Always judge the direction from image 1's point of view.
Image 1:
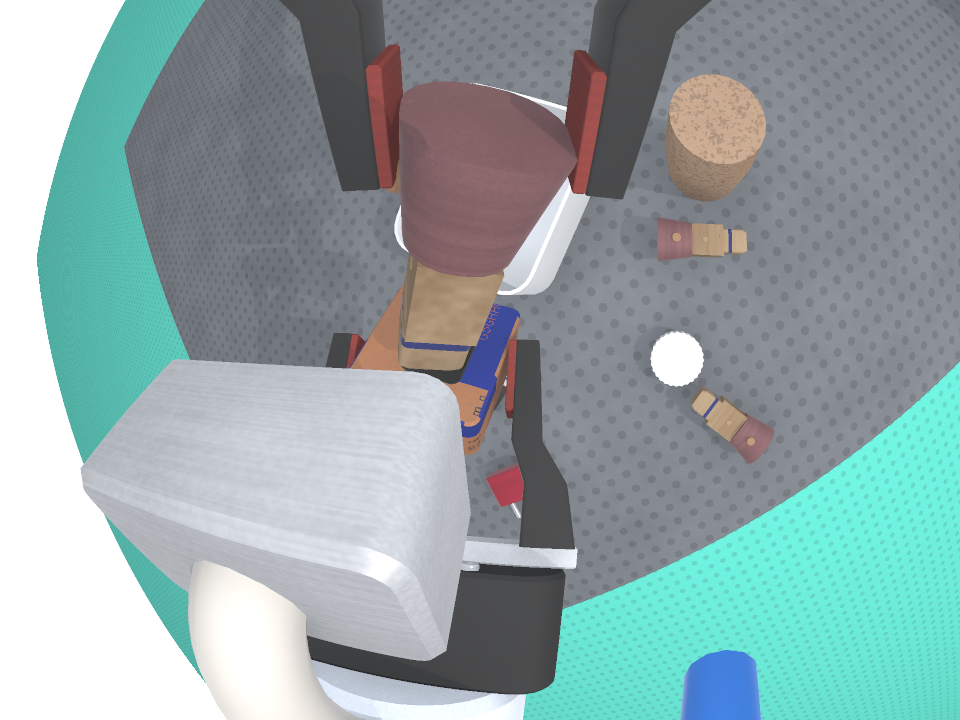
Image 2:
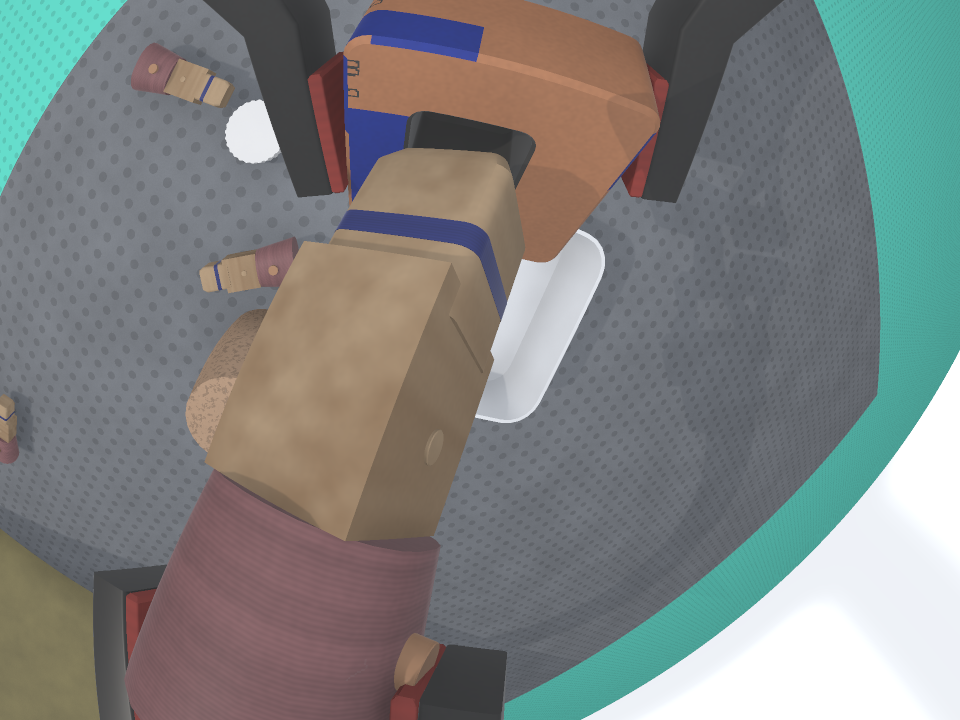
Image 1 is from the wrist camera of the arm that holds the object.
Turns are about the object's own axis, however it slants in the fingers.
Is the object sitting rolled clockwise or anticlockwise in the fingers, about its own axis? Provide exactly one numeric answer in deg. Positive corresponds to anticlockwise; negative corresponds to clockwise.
6
